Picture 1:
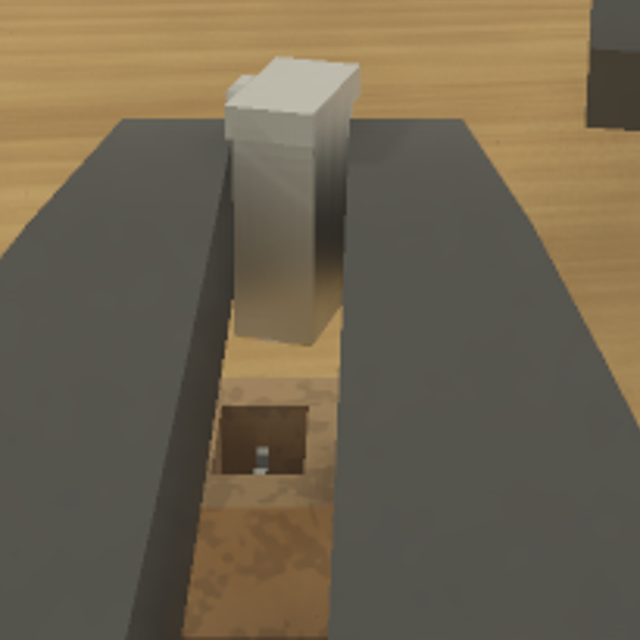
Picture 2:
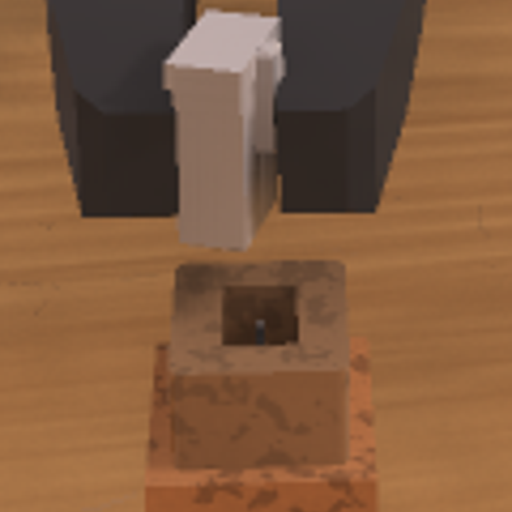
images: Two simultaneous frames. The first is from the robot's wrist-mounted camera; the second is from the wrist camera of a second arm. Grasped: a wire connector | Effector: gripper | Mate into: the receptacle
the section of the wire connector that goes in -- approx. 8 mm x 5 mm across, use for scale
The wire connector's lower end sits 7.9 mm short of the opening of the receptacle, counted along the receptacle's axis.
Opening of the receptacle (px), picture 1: (261, 438)
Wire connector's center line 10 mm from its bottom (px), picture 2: (225, 102)
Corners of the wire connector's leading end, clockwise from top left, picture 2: (212, 195), (277, 203), (245, 254), (178, 246)
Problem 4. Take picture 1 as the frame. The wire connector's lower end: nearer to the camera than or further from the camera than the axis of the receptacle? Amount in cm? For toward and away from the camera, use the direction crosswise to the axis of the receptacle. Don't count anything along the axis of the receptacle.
0.0 cm
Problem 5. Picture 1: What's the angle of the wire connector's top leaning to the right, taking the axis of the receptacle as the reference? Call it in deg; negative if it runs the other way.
0
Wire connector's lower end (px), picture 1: (294, 316)
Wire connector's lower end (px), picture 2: (228, 224)
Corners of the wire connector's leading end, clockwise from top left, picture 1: (277, 285), (352, 294), (313, 349), (234, 339)
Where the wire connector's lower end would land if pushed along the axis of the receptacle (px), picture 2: (231, 317)
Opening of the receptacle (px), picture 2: (259, 314)
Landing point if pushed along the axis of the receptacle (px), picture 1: (295, 436)
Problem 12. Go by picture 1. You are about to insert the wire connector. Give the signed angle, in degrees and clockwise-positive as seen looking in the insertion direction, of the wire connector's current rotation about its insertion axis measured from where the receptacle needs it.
+16°
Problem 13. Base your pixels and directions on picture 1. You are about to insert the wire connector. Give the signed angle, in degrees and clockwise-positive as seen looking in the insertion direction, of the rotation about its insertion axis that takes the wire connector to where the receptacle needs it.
-16°
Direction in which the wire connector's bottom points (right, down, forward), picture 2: [-0.04, 0.89, 0.45]
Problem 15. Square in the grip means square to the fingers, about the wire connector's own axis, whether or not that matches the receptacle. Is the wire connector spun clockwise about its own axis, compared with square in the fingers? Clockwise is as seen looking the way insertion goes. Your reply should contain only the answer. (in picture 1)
Yes
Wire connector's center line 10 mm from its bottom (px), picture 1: (294, 161)
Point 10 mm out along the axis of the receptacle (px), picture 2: (257, 197)
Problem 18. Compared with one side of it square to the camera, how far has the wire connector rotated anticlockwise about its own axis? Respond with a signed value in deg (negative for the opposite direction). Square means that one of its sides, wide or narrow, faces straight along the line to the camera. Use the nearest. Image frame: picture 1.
-19
